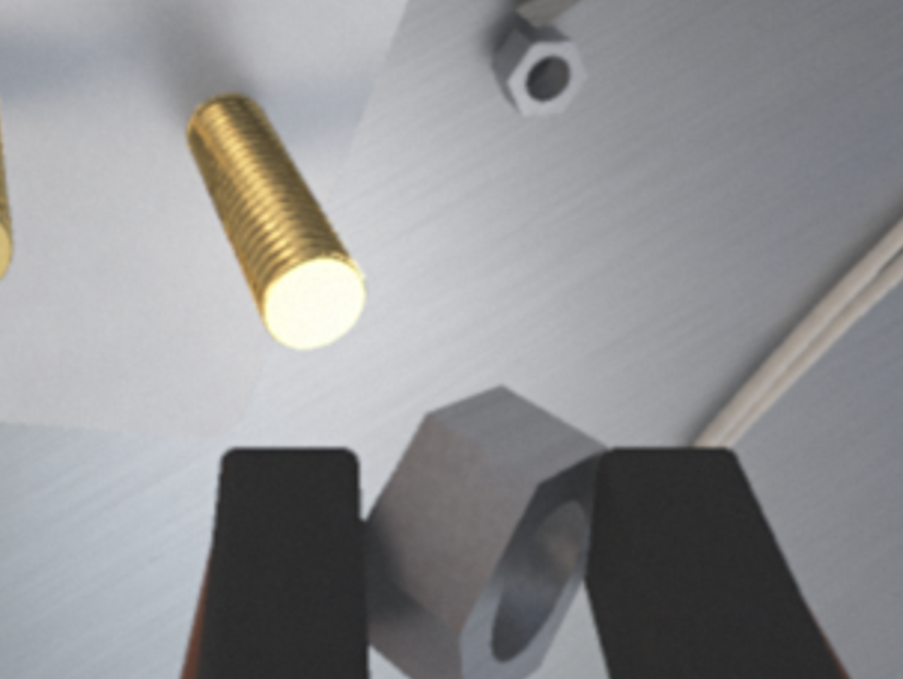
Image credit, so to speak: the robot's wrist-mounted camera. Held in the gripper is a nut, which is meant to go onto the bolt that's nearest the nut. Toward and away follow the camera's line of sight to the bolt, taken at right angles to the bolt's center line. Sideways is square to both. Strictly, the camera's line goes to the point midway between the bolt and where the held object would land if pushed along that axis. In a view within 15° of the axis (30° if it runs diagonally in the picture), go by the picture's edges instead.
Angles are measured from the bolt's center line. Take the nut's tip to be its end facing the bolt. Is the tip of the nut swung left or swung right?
It's swung left.

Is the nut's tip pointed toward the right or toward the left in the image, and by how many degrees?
Toward the left, 26°

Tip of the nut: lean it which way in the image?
Right

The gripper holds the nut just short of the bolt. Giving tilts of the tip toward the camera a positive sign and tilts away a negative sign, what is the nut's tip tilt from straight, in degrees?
+13°

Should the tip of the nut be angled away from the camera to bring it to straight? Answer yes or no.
yes

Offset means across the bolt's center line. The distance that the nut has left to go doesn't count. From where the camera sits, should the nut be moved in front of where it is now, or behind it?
behind
